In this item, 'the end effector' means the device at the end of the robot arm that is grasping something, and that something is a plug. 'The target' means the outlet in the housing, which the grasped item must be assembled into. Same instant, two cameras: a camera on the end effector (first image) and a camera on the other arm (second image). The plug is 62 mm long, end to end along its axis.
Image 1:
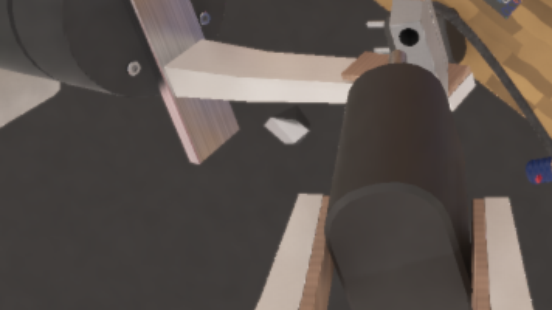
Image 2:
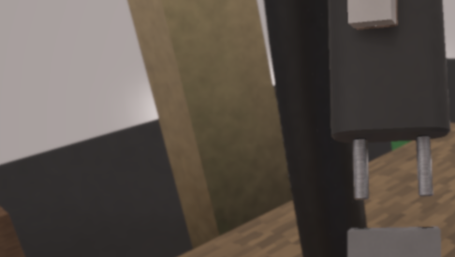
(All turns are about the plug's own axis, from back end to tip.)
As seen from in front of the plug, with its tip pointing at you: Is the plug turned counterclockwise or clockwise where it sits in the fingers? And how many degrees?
15 degrees clockwise
